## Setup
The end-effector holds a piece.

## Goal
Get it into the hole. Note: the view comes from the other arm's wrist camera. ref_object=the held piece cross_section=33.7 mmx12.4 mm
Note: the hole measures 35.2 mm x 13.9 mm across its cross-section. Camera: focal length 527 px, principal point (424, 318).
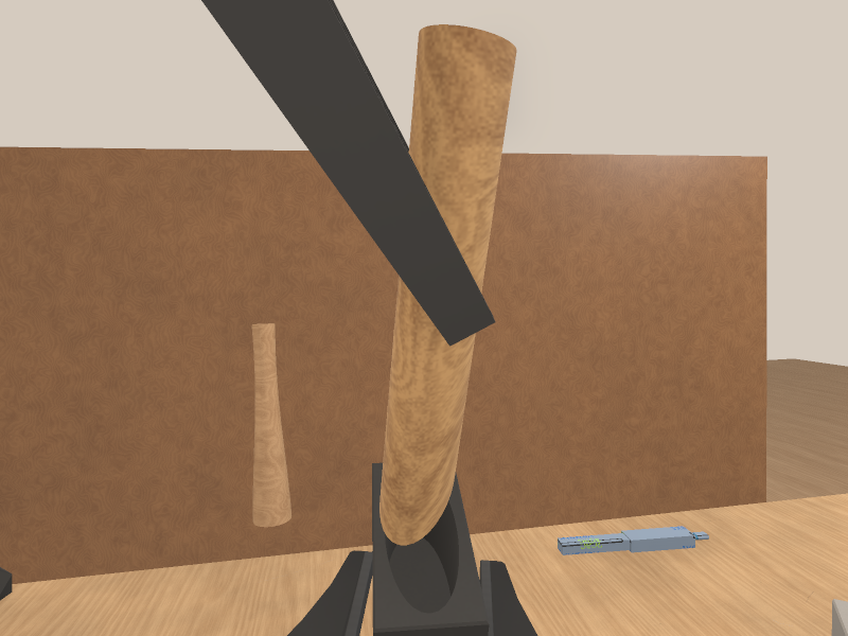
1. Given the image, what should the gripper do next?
Tilt the piece's rear end 4.0 degrees left and 3.1 degrees to the near side, pivoting on its tip. Roll it 16.4 degrees counterclockwise, as seen from its rear end. Then guide it straight in.

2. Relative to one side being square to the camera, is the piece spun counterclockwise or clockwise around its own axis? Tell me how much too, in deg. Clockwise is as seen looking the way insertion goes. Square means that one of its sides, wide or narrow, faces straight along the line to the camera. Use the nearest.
6.9 degrees clockwise

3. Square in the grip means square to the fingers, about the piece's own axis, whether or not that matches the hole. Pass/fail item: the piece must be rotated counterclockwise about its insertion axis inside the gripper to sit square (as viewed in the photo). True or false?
True

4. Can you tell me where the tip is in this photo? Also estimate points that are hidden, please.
(420, 477)

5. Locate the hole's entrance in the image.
(420, 528)

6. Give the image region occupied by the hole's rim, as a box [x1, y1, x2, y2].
[384, 468, 458, 611]

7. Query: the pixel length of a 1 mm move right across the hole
5.2

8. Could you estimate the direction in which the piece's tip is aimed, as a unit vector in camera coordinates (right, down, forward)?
[-0.10, 0.92, 0.37]

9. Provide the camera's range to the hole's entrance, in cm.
10.9 cm

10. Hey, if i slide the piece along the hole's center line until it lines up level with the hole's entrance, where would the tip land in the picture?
(418, 527)

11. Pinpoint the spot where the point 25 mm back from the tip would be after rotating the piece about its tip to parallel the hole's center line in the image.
(423, 357)
